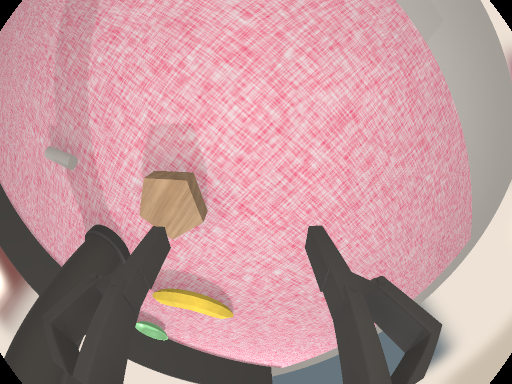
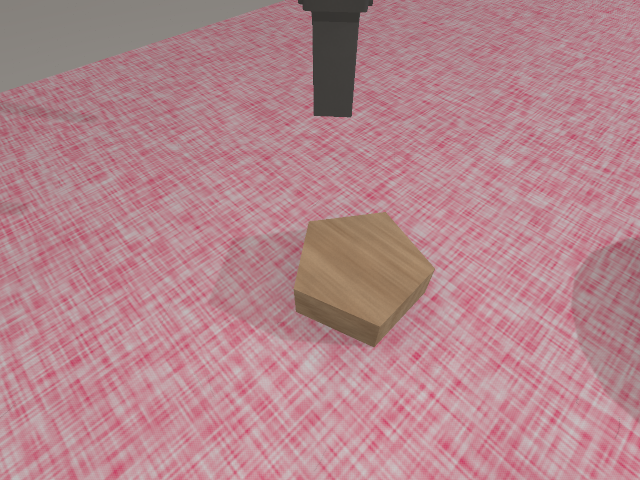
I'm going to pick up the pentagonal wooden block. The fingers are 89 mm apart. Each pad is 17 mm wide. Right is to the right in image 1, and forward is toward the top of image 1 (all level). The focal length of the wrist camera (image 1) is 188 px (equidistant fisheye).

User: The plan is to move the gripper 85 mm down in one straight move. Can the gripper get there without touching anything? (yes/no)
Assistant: no
